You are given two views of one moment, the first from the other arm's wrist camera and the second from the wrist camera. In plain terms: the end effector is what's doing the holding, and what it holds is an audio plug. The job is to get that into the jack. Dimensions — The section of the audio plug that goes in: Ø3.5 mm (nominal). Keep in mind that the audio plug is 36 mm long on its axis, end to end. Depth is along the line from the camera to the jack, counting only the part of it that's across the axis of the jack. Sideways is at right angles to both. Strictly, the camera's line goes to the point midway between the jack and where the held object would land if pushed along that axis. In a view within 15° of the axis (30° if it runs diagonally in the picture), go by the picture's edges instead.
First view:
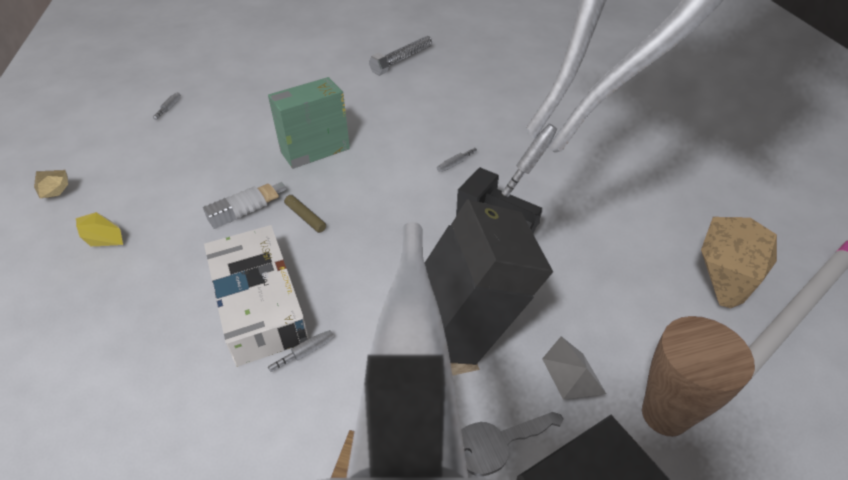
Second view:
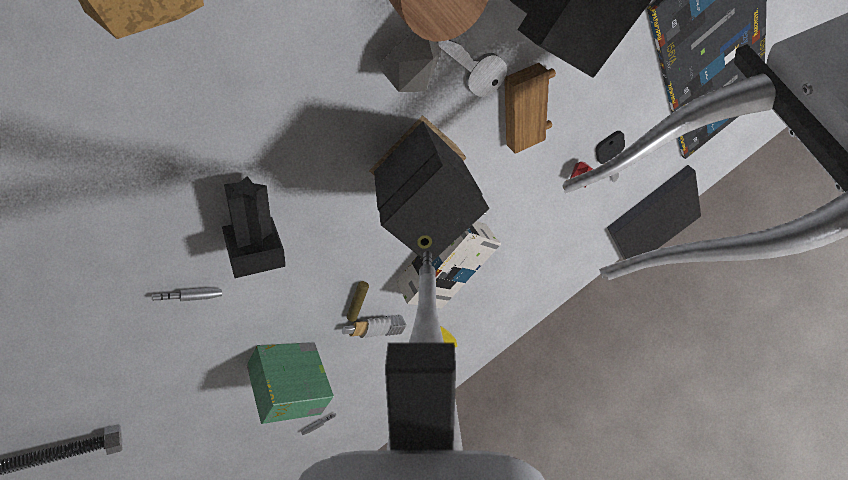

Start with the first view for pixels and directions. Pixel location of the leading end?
(504, 194)
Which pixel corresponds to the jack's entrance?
(491, 213)
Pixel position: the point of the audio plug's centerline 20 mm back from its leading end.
(530, 157)
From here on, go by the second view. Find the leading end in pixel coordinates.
(427, 253)
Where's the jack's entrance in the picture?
(424, 241)
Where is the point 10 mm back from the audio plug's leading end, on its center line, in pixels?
(427, 266)
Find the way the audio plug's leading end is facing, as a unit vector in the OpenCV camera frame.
[-0.01, -0.48, 0.88]
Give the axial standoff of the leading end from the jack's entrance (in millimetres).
11.1
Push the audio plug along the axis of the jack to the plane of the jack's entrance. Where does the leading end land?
(424, 241)
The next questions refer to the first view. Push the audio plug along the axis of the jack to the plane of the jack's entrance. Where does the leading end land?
(491, 213)
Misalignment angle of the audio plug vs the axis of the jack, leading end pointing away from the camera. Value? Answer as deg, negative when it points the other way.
-7
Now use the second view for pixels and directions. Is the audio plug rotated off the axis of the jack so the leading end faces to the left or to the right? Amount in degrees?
7° right
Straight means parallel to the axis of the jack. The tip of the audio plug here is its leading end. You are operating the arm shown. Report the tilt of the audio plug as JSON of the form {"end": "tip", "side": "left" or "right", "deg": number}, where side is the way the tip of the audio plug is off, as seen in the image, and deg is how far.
{"end": "tip", "side": "right", "deg": 7}
